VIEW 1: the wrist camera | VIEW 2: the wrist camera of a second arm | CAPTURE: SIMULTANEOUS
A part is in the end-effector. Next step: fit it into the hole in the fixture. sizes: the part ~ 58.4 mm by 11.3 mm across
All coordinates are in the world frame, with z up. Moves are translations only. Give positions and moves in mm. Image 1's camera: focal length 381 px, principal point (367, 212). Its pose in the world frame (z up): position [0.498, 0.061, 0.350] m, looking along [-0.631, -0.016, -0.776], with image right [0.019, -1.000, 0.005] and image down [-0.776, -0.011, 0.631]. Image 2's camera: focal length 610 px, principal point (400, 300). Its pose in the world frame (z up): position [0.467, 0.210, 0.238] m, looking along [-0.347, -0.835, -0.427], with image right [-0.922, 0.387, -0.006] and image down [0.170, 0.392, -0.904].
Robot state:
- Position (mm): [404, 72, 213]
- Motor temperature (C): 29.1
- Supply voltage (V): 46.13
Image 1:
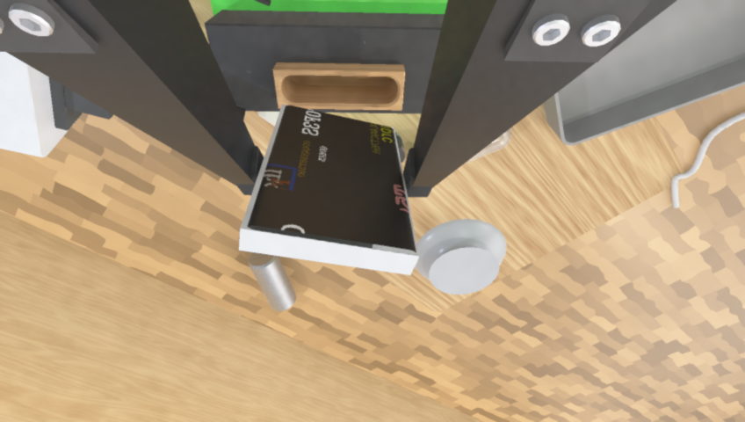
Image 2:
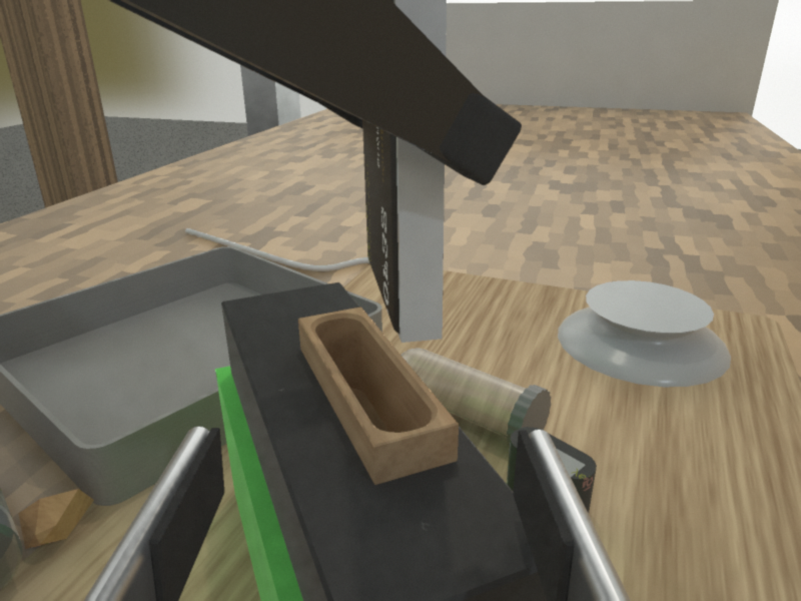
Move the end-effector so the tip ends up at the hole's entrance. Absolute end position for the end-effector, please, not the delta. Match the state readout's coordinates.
[414, 72, 193]
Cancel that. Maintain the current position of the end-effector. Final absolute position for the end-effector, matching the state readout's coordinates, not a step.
[404, 72, 213]
